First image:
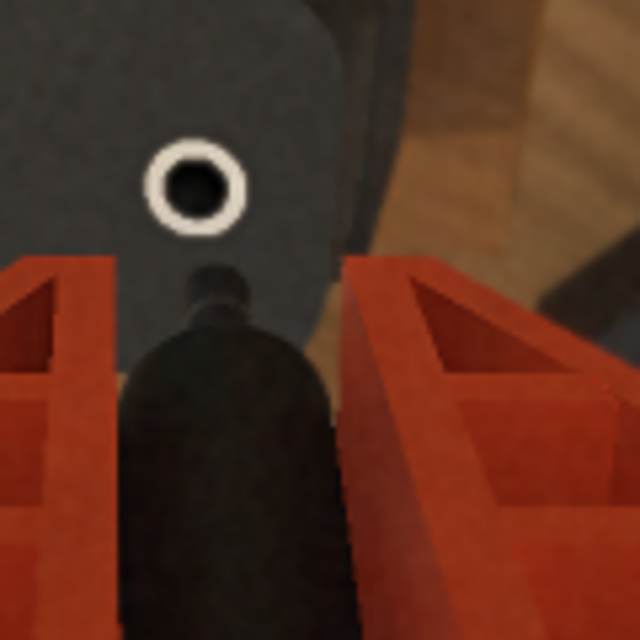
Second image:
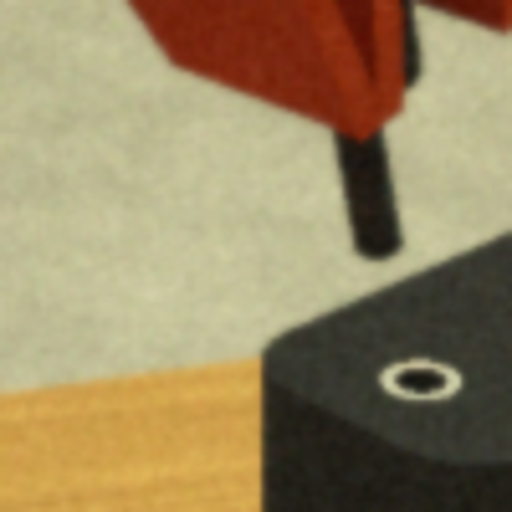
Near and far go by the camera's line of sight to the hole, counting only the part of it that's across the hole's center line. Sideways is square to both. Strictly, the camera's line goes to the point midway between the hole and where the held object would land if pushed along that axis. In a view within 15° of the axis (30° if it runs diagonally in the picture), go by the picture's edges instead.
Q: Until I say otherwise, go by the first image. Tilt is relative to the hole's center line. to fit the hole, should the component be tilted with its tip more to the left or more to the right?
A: right

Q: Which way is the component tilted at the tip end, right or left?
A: Left

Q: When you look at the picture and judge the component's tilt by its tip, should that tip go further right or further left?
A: The tip should go further right.

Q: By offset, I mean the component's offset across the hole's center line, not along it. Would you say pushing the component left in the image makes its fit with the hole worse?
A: No

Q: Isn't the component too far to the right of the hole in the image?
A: Yes
